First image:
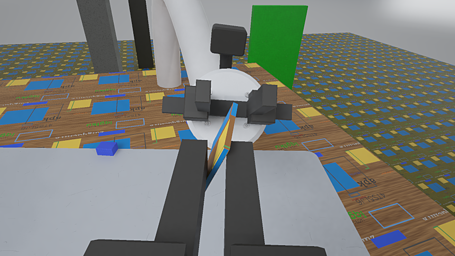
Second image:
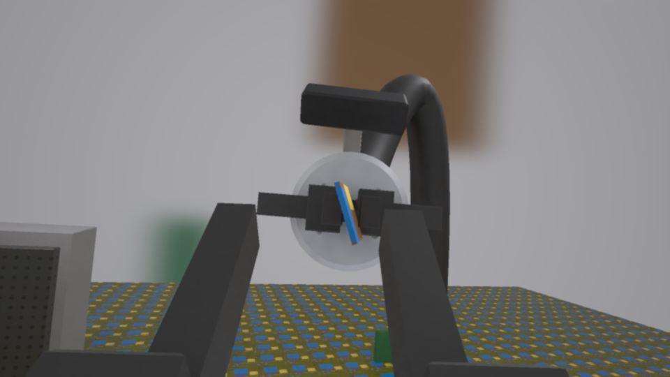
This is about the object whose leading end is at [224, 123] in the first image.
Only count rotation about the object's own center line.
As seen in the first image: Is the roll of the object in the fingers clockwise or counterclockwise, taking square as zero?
Clockwise
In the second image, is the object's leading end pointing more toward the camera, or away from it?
Toward
